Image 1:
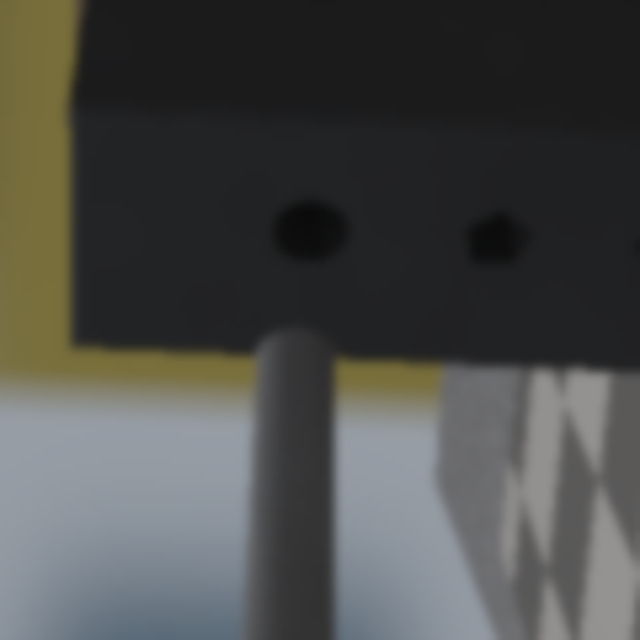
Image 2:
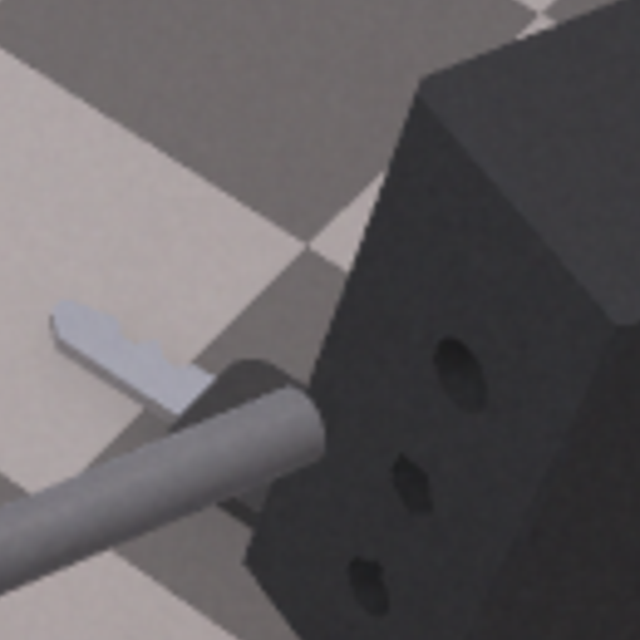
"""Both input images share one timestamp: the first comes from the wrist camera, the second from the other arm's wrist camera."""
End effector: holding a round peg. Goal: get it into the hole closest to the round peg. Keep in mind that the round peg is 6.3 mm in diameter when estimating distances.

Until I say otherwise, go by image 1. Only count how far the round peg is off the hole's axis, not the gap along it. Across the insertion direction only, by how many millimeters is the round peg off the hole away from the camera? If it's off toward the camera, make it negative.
+0.9 mm
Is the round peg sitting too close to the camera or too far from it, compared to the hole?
Too far
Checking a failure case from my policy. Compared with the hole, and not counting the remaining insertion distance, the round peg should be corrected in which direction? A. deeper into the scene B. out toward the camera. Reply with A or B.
B
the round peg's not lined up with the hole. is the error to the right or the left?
to the left
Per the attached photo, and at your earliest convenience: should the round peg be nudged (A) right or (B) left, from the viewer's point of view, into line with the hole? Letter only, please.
A
